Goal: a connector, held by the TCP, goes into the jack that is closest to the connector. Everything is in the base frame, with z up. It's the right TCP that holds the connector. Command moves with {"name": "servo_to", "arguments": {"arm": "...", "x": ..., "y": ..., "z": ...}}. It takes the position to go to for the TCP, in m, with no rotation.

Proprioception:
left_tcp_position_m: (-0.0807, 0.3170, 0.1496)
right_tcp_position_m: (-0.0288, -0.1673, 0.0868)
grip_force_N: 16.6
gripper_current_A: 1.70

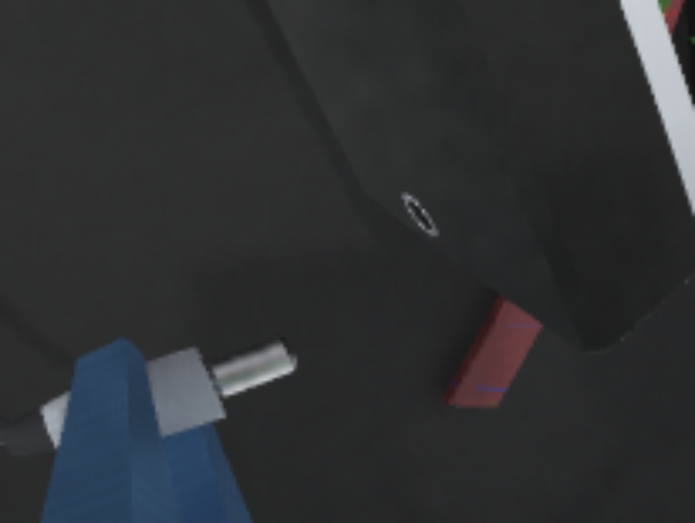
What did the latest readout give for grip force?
16.6 N
